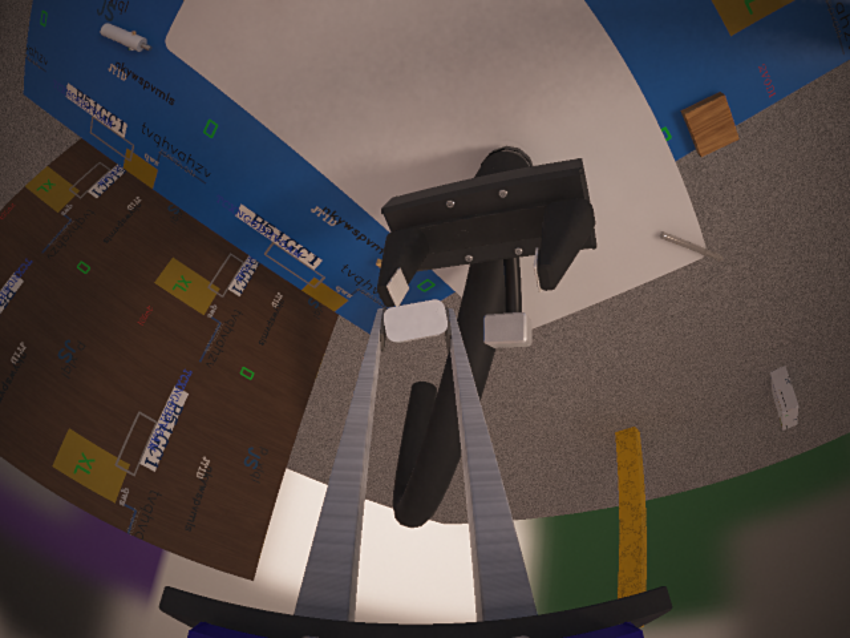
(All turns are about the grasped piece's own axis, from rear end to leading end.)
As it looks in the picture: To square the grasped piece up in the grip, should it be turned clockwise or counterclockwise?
Clockwise

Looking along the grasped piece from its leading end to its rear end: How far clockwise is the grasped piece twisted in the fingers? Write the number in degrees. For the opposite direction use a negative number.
+10

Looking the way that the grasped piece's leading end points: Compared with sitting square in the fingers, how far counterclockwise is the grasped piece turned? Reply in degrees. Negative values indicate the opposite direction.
+10
